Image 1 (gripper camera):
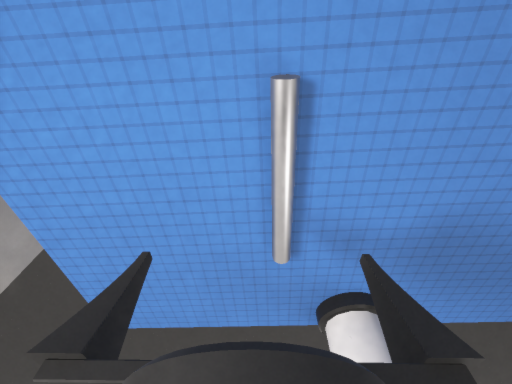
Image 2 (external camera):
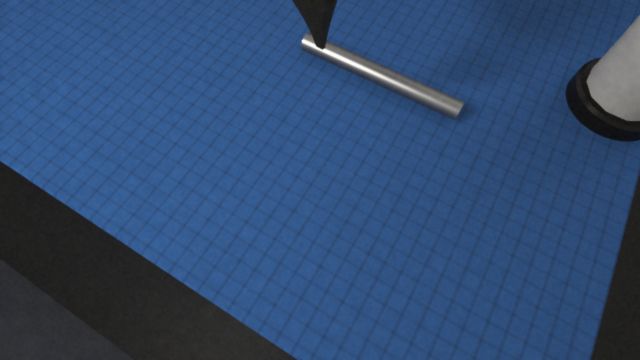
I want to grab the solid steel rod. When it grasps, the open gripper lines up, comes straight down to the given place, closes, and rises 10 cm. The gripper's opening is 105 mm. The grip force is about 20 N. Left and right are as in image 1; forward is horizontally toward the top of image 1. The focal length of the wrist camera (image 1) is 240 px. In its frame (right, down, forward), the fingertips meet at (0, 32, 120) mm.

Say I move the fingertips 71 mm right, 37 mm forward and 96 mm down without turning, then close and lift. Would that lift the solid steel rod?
No.

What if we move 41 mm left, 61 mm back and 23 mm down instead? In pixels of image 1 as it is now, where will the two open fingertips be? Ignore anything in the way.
(127, 285) and (272, 287)

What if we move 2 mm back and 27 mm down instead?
(169, 221) and (343, 223)

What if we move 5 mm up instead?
(147, 263) and (364, 265)

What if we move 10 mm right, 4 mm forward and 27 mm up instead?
(148, 302) and (412, 305)

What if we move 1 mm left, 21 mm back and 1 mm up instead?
(158, 281) and (350, 283)

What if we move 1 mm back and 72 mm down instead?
(186, 180) and (326, 181)
